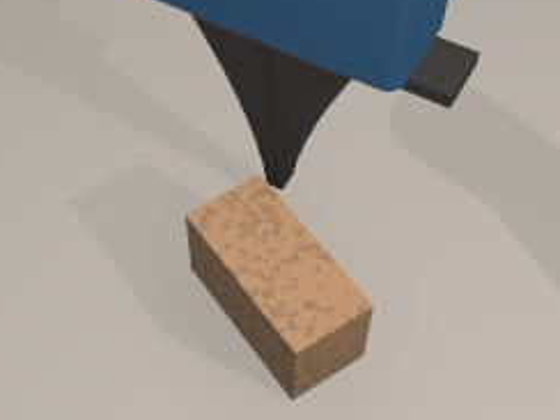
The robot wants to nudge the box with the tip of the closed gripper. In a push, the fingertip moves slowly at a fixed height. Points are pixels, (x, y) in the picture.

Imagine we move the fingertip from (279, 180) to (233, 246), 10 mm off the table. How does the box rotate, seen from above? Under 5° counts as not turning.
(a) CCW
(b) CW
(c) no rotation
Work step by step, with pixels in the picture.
In the picture, it goes mostly down.
The center of mass is at (275, 285). Projected to the push's height, it's at (275, 296).
The push's line passes left of the center of mass.
Pushing down, left of the center of mass, turns it counterclockwise.
Answer: a
